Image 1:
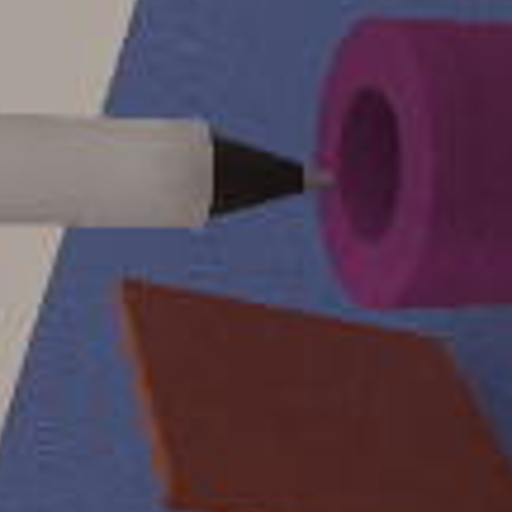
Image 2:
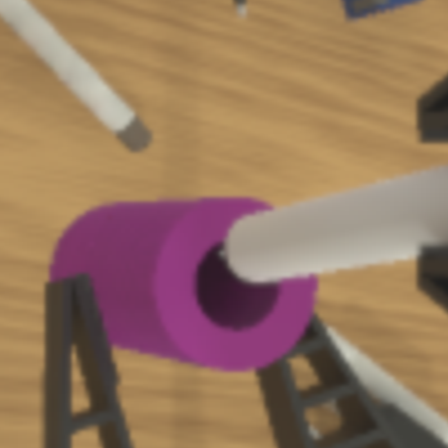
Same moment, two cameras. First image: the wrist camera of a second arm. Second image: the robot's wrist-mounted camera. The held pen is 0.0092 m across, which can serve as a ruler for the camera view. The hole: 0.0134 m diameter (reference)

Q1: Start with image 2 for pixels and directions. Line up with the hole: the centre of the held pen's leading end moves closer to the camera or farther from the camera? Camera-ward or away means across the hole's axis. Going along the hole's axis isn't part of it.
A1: Farther
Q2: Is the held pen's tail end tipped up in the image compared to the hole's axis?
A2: Yes
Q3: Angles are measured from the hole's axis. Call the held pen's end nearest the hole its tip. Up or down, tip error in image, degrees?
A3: Down 5°
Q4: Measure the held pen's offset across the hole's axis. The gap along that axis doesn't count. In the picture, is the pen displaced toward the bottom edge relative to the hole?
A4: No
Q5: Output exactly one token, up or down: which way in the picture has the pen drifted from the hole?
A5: up
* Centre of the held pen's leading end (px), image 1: [331, 179]
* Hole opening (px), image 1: [368, 163]
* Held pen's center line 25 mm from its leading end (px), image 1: [41, 169]
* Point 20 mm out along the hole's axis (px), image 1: [140, 163]
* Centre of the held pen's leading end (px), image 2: [224, 254]
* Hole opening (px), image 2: [237, 283]
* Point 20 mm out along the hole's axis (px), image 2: [294, 288]
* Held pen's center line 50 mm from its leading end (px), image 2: [388, 221]
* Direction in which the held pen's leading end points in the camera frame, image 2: [-0.40, 0.14, 0.90]
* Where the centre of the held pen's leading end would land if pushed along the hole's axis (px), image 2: [220, 254]
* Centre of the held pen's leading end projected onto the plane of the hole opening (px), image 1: [347, 179]
